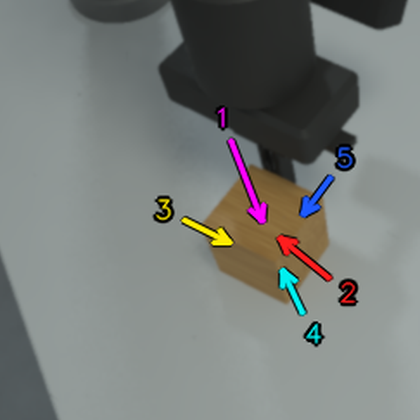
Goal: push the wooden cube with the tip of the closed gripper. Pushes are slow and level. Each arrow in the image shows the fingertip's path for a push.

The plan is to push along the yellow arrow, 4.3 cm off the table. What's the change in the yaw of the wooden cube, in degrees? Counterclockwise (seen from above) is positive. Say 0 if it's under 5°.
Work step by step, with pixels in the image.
The push goes from [184, 220] to [229, 242].
In the image, it goes mostly right.
The center of mass is at [269, 235]. Projected to the push's height, it's at [264, 220].
The push's line passes below the center of mass.
Pushing right, below the center of mass, turns it counterclockwise.
Answer: 26
